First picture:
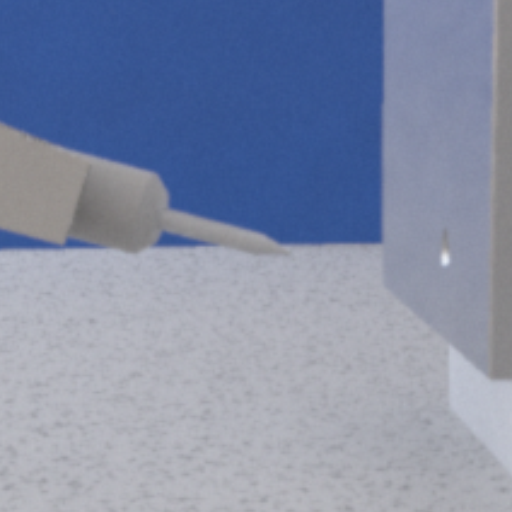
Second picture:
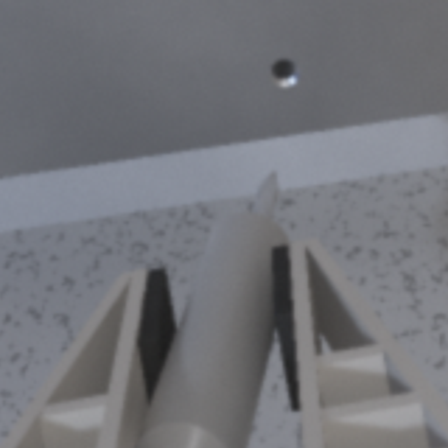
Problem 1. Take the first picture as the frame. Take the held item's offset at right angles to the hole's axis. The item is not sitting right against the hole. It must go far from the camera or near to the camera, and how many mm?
Near to the camera, by 3.6 mm.
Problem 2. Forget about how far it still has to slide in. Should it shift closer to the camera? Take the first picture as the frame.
Yes
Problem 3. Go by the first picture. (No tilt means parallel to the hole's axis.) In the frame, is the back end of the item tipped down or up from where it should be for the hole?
up
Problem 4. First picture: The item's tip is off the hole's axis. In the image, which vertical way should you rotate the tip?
Up
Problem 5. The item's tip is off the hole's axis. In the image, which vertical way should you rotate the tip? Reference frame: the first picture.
Up
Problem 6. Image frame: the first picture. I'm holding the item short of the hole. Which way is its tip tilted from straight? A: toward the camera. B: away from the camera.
A
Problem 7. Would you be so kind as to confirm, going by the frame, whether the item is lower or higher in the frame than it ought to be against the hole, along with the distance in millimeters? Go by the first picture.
Lower, 0.8 mm
